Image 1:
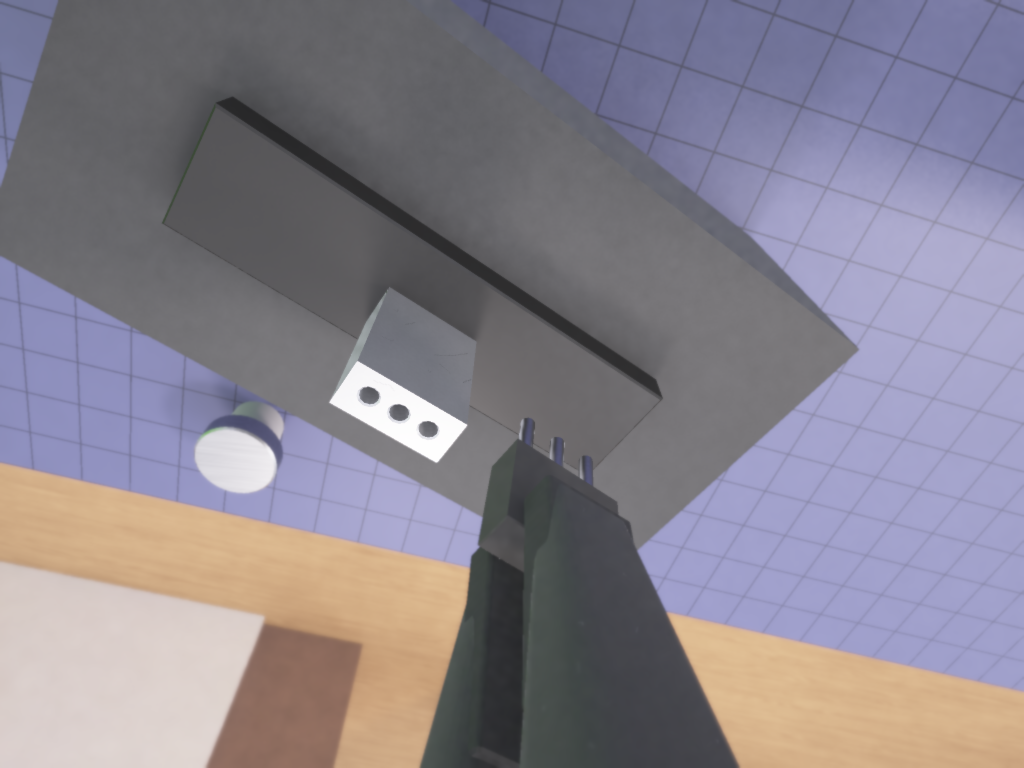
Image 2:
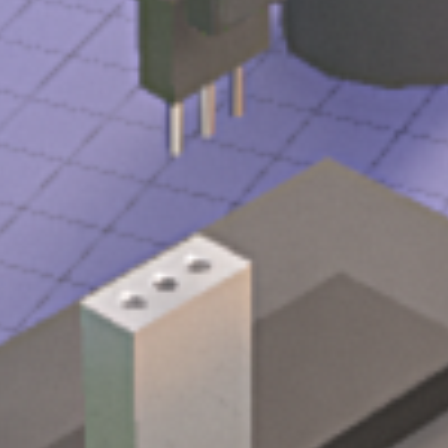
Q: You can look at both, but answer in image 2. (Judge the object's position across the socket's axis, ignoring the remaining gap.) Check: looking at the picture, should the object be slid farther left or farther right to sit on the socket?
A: Farther left

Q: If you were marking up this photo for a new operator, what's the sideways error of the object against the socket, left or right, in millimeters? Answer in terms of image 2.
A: Right, 7.5 mm

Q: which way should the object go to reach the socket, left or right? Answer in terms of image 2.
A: left

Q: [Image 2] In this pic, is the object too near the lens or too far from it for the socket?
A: Too far

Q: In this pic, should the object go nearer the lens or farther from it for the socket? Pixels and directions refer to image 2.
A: Nearer

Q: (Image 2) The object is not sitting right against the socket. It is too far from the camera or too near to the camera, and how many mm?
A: Too far from the camera, by 35.6 mm.

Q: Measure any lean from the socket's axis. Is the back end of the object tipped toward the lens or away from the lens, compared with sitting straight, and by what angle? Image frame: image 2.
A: Toward the lens, 5°

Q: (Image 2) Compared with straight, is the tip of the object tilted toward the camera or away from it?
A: The tip is tilted 5° away from the camera.
